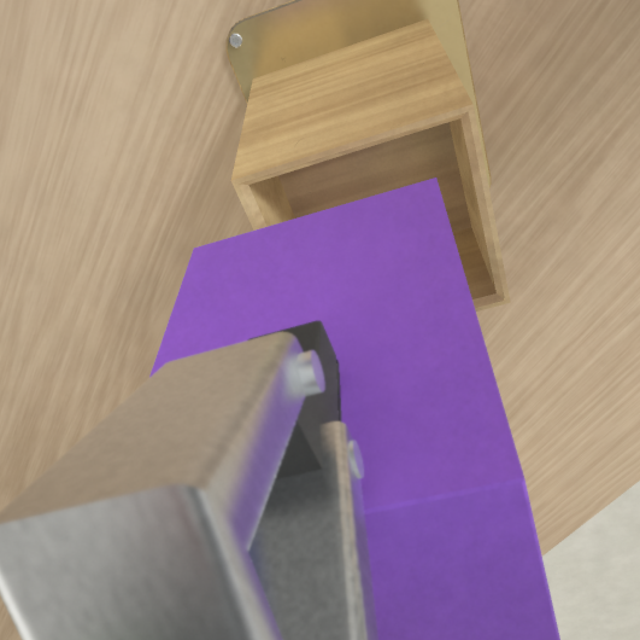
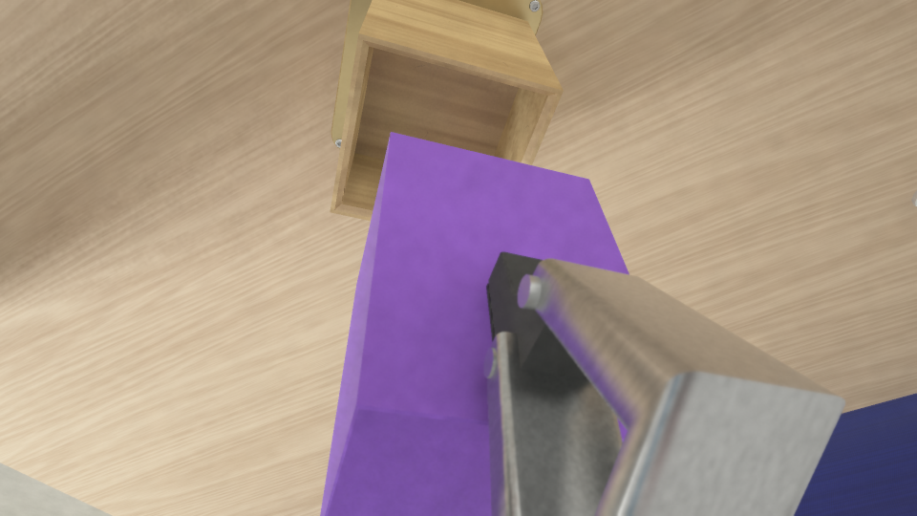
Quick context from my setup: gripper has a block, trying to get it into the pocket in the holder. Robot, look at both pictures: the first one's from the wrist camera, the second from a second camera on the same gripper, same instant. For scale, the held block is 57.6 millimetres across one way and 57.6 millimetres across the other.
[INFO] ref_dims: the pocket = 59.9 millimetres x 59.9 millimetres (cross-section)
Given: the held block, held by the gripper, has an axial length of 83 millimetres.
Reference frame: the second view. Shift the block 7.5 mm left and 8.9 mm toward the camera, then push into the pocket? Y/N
No. Swing the block's tail end 2° toward the camera, pivoting on its leading end. Then make that move, and slide it straight in.
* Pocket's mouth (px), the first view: (381, 246)
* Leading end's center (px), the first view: (348, 312)
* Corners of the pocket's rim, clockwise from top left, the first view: (248, 188), (462, 121), (497, 297), (317, 344)
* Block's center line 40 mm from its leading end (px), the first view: (351, 429)
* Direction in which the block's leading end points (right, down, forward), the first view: [0.00, -0.60, 0.80]
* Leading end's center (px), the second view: (463, 234)
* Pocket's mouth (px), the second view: (437, 156)
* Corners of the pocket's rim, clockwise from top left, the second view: (368, 48), (549, 98), (491, 239), (340, 206)
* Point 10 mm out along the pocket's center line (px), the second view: (438, 170)
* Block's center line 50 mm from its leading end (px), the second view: (473, 367)
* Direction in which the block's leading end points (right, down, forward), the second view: [-0.03, -0.66, 0.75]
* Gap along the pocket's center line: 35.1 mm
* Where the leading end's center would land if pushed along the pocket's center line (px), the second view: (459, 177)
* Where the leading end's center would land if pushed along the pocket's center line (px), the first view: (343, 238)
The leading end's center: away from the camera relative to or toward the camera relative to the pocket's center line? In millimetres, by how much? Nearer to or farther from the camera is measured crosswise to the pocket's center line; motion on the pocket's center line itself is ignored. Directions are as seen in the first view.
Toward, 4.2 mm
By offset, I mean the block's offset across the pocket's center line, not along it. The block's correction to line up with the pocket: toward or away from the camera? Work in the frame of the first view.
Away
